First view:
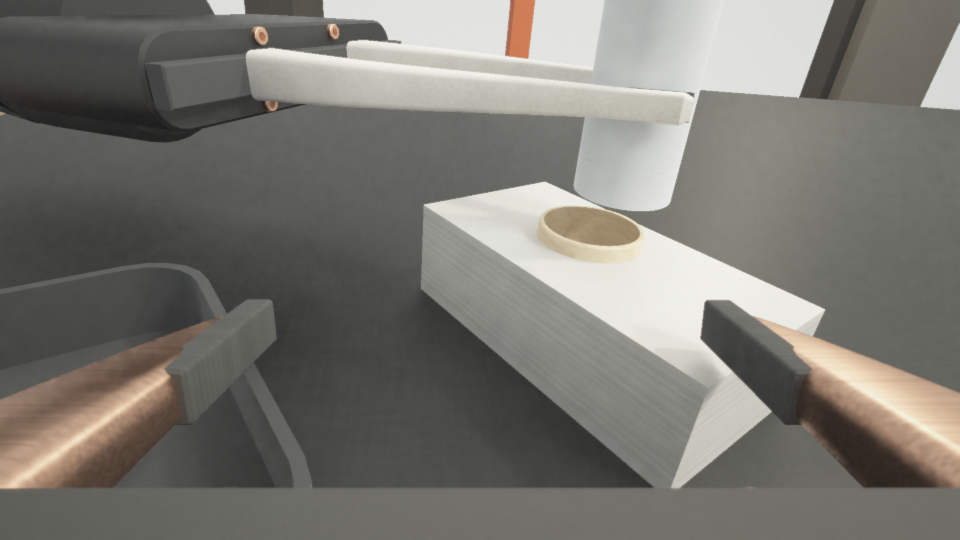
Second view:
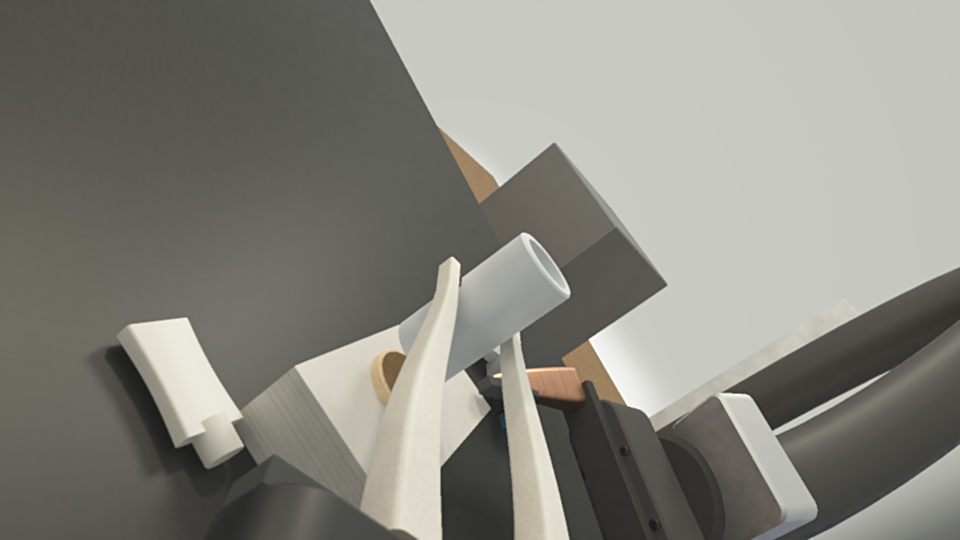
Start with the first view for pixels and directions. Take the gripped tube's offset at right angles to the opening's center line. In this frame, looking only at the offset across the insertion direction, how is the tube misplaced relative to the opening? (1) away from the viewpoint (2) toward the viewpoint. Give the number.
1
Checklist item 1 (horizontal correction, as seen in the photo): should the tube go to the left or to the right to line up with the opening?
Left
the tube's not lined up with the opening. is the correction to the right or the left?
to the left
